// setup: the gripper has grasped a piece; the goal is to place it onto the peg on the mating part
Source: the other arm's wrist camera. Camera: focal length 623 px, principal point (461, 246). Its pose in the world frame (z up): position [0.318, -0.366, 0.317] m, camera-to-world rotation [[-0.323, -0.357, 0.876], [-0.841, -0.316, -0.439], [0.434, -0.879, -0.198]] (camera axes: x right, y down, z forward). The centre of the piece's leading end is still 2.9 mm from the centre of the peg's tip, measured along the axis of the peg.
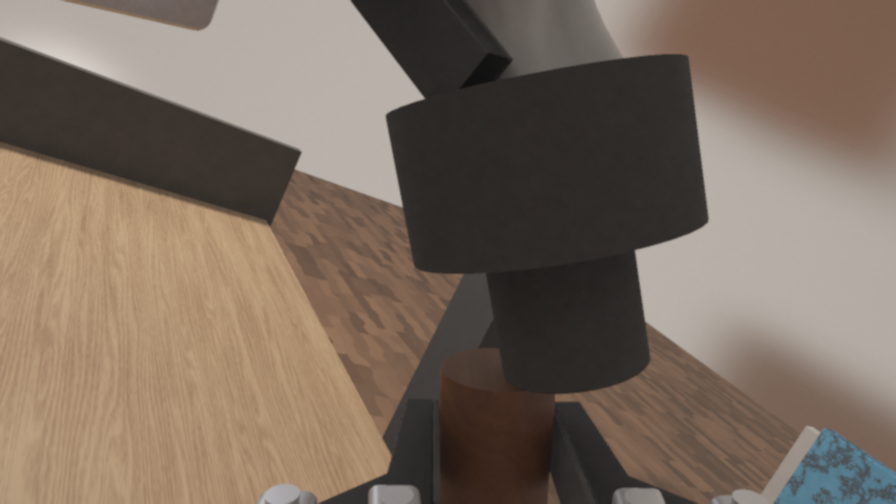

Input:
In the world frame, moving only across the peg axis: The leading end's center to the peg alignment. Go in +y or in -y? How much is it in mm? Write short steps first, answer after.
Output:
Move right ≈ -13.7 mm, along [-0.46, -0.79, 0.40]
Move away from the camera ≈ 2.8 mm, along [0.87, -0.49, 0.02]
y: -13.7 × -0.79 + 2.8 × -0.49 = 9.5 mm
Answer: +y, 9.5 mm
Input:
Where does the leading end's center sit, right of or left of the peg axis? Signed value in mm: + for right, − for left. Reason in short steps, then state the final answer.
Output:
Leading end at (575, 365), peg at (498, 368)
Gap along the axis ≈ 2.9 mm
Pushed straight on, it lands at (574, 380)
Its miss has a component of 76.8 px right
Scale that way ≈ 5.62 px/mm
Offset = 76.8 / 5.62 = 13.7 mm
Answer: +13.7
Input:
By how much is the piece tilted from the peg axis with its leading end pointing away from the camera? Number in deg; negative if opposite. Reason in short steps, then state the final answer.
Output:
If it were straight, the piece would be seen about 70° from end-on
It's seen about 70° from end-on
Its rear end leans 70 - 70 = 0°
Answer: 0
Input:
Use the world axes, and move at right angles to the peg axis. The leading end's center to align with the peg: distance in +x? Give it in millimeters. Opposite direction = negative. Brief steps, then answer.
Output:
Move right ≈ -13.7 mm, along [-0.46, -0.79, 0.40]
Move away from the camera ≈ 2.8 mm, along [0.87, -0.49, 0.02]
x: -13.7 × -0.46 + 2.8 × 0.87 = 8.7 mm
Answer: +8.7
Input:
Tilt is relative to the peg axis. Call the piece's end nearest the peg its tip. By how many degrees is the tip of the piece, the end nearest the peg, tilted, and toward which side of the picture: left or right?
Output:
13° to the right
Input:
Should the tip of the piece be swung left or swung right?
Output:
It should be swung left.
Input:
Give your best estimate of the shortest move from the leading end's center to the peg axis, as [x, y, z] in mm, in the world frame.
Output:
[8.7, 9.5, -5.4]
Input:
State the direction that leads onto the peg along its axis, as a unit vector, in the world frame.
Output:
[-0.18, -0.36, -0.92]
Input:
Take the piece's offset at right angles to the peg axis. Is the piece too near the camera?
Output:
Yes
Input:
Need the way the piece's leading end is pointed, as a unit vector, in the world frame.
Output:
[-0.29, -0.52, -0.81]
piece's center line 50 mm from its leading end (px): (529, 76)
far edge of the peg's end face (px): (502, 348)
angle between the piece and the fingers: 36 deg
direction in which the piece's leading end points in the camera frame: [0.18, 0.98, 0.13]
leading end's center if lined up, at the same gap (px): (499, 353)
